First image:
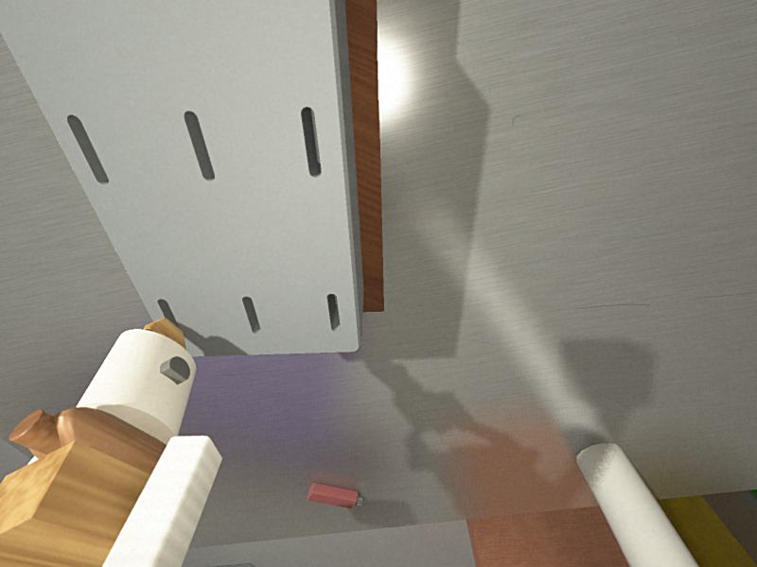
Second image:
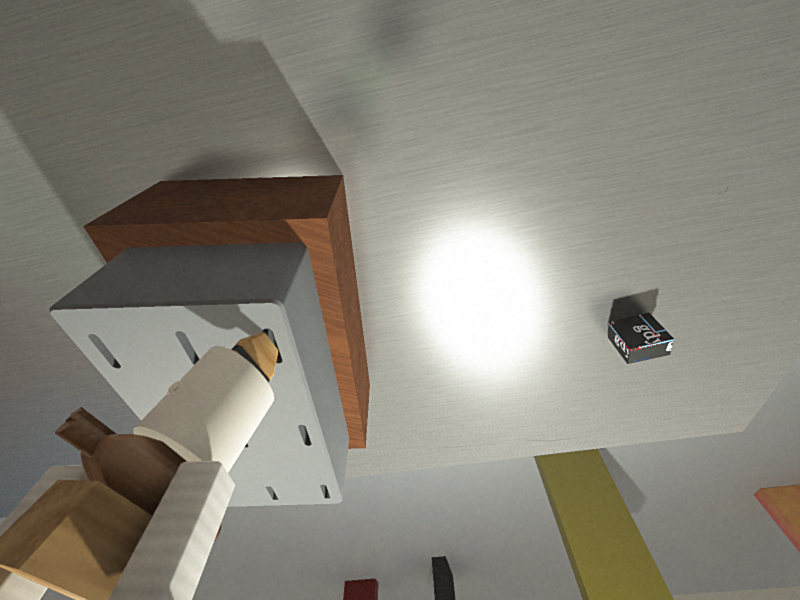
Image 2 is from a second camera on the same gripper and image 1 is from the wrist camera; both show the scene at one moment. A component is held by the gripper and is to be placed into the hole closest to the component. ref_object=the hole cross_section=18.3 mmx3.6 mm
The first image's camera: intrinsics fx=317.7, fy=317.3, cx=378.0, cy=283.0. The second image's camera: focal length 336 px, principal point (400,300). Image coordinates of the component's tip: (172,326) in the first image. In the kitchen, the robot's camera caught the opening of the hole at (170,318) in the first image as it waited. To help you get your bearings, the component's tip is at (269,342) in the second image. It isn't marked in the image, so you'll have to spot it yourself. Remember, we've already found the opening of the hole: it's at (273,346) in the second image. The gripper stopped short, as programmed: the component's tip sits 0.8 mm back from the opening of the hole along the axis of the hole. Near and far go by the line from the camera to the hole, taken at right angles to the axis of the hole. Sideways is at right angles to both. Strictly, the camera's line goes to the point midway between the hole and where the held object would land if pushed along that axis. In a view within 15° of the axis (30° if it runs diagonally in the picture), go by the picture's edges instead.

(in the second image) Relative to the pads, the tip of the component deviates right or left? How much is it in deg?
right, 14°
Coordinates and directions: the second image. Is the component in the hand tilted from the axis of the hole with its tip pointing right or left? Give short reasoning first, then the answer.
Tip at (269,342)
50 mm back along its center line: (162,480)
If it were straight, that would be at (209,486)
The difference has a component of 48.3 px left
At about 4.46 px/mm, that's 48.3 / 4.46 = 10.8 mm
Its back end leans asin(10.8 / 50) = 12° that way, so its tip points right
Answer: right
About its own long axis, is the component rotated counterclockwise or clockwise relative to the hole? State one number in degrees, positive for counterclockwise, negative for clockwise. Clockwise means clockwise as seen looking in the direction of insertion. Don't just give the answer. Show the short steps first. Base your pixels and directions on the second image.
Across its tip, its midline runs from (261,332) to (277,351)
Matched to the hole, that would run from (266,331) to (273,351)
So it's rolled about 22° counterclockwise
Answer: 22
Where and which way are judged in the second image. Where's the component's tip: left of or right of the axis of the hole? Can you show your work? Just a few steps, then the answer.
Tip at (269,342), hole at (273,346)
Gap along the axis ≈ 0.8 mm
Pushed straight in, it lands at (270,340)
Its miss has a component of 4.8 px left
Scale that way ≈ 2.86 px/mm
Offset = 4.8 / 2.86 = 1.7 mm
Answer: left
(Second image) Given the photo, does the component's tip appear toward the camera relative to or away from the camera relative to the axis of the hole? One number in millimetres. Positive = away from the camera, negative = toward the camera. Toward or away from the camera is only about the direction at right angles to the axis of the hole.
-2.7
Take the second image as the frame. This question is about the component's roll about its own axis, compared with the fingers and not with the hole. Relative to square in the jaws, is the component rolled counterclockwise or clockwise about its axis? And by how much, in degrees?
counterclockwise, 22°
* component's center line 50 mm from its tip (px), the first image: (119,450)
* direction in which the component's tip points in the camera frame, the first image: [-0.25, -0.53, 0.81]
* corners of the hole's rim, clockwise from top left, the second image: (261,328), (271,328), (283,363), (274,363)
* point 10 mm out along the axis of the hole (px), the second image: (264,367)
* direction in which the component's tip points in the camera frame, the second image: [0.22, -0.58, 0.78]
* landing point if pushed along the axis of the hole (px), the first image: (173,325)
